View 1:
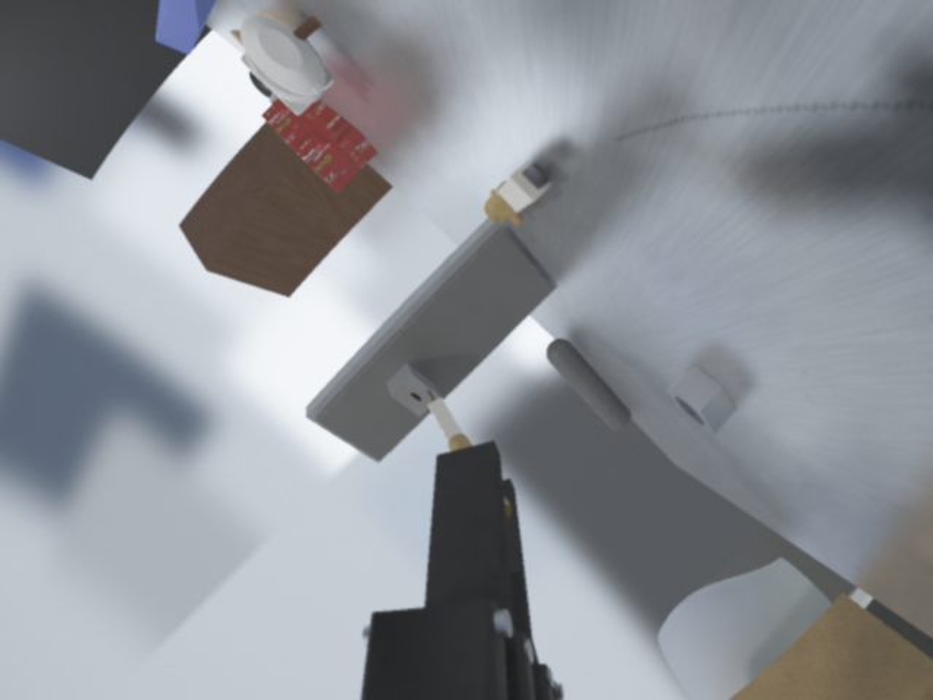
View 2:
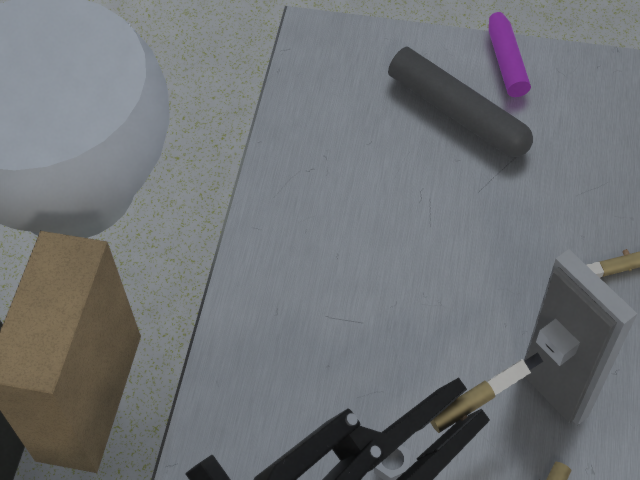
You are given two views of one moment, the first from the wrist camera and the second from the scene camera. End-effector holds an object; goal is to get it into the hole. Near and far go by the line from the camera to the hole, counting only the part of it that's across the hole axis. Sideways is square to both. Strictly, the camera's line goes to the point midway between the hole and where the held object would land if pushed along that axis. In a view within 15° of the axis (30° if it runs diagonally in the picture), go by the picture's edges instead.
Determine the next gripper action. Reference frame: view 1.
Swing the object's tail end 4.3 degrees to the near side, pivoting on its tip. Twist it 22.2 degrees counterclockwise, as seen from its tail end. Move the object 5 mm left and 1 mm to the far side. Then guide it straight in.
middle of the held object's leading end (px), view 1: (430, 393)
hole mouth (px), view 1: (416, 396)
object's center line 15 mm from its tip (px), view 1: (444, 419)
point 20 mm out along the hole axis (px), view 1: (431, 429)
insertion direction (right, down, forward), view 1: [-0.33, -0.40, 0.86]
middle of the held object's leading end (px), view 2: (540, 357)
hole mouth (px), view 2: (549, 348)
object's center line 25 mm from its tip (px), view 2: (493, 386)
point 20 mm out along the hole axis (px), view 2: (514, 374)
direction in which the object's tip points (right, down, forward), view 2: [0.84, -0.47, 0.28]
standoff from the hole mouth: 4 mm
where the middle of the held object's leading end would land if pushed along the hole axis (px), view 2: (546, 352)
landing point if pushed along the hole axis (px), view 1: (427, 388)
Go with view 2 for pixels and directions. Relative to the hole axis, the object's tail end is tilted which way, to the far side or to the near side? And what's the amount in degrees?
far side, 0.9 degrees
